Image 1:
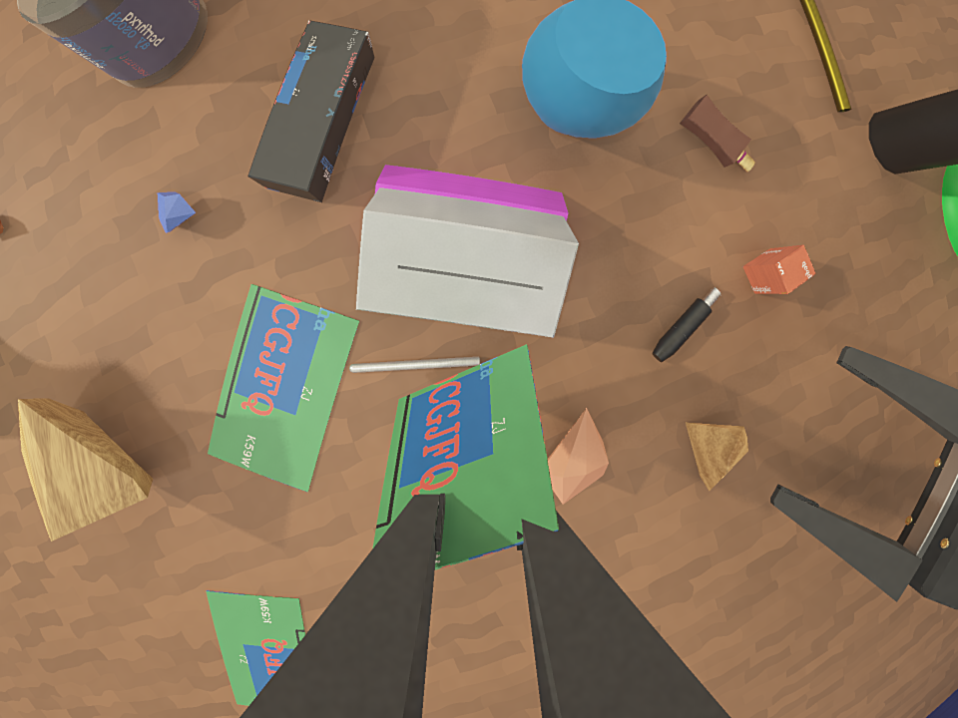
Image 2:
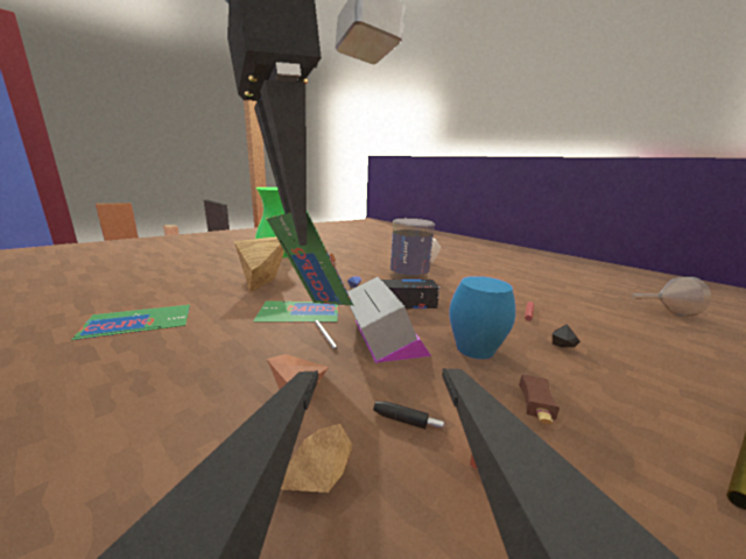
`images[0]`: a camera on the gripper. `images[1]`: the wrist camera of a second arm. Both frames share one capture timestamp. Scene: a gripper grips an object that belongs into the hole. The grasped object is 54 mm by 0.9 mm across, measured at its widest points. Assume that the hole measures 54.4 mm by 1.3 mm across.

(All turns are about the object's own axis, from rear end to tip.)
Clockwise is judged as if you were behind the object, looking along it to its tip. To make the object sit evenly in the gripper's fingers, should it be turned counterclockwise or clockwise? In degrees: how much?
Clockwise, 26°

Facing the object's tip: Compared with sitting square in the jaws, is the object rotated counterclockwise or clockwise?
Clockwise

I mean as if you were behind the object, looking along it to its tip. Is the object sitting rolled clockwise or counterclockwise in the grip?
Counterclockwise
